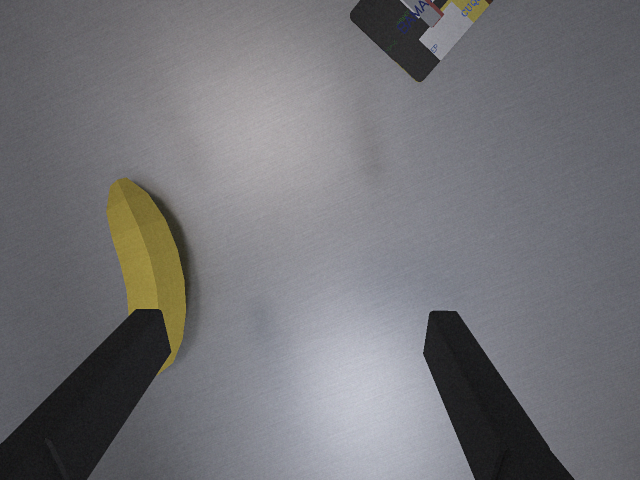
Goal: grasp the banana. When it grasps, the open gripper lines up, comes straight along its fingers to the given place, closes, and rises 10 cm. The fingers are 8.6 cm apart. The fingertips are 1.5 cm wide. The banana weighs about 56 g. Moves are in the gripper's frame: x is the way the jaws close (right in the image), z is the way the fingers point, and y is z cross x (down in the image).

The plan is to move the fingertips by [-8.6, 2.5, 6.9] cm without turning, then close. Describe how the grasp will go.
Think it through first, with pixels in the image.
Open fingertips: [86, 288] and [233, 288]
Their height above the table: 0.9 cm
Way in: clear.
The fingers overlap it by 2.1 cm from their tips.
Width at the pads: 3.1 cm
Once gripped, the pads press on it about 5° from head-on.
Weight: about 56 g
Center of mass: [150, 282]
The pads can hold that.
Answer: It's held firmly, and lifts cleanly.
